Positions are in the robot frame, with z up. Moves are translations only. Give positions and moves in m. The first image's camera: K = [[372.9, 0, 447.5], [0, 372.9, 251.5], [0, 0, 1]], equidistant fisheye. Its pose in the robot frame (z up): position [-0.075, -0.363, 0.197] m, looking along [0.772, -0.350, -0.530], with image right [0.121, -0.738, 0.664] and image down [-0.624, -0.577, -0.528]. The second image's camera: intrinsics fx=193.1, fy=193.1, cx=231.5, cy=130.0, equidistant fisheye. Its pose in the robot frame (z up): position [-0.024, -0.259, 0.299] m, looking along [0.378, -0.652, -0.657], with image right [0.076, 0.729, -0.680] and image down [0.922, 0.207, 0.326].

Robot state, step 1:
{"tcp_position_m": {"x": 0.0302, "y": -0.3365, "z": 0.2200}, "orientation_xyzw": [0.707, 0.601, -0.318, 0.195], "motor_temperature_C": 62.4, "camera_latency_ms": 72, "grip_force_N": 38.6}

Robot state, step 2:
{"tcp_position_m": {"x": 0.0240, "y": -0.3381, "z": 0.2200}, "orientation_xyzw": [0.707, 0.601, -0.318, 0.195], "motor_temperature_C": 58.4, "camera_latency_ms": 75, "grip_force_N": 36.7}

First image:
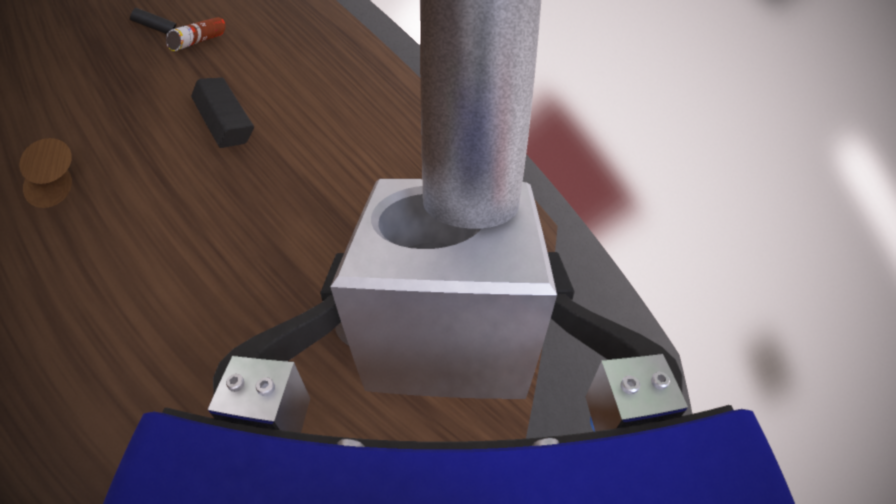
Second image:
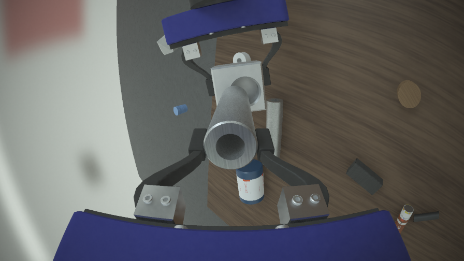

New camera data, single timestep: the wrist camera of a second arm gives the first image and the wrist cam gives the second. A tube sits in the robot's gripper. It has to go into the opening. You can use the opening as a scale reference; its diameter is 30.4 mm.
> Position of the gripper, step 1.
{"x": 0.0302, "y": -0.3365, "z": 0.2200}
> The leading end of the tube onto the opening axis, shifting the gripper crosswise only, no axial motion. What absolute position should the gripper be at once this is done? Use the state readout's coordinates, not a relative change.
{"x": 0.0174, "y": -0.3291, "z": 0.2118}
